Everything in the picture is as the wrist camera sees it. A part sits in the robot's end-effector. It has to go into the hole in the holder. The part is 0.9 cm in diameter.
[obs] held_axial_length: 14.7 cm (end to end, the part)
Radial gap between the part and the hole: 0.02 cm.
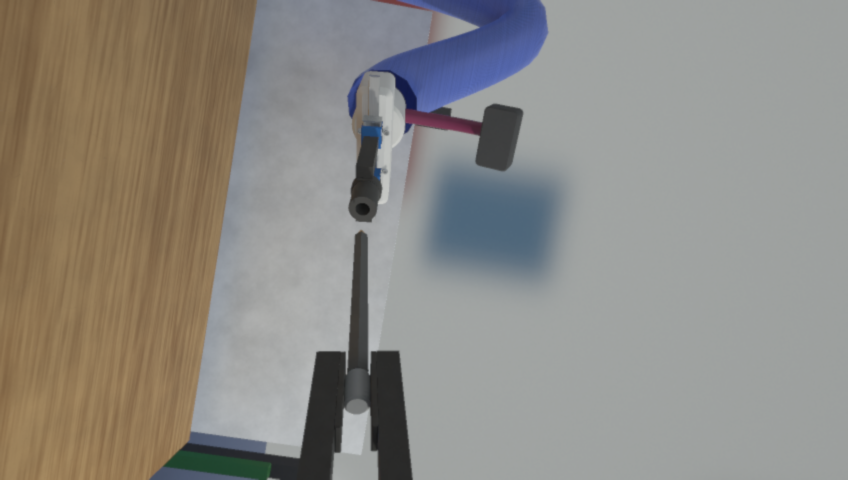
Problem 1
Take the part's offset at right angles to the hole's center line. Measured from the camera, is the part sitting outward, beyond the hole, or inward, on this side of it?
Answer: Outward
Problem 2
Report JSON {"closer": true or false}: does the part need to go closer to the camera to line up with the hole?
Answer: {"closer": true}
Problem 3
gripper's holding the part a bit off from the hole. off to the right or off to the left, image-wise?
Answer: to the right
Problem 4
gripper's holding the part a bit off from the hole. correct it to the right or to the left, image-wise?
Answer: to the left
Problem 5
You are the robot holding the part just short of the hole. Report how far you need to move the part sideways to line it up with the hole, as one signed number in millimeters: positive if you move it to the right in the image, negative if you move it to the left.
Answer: -2 mm
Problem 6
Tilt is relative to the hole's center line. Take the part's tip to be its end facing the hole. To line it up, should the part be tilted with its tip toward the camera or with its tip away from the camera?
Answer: Tilt it 9° with its tip toward the camera.
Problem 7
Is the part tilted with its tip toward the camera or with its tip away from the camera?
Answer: It's tilted 9° with its tip away from the camera.
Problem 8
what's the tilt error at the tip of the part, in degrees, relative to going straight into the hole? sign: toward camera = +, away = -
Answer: -9°
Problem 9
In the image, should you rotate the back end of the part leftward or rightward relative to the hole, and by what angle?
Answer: Leftward, 4°
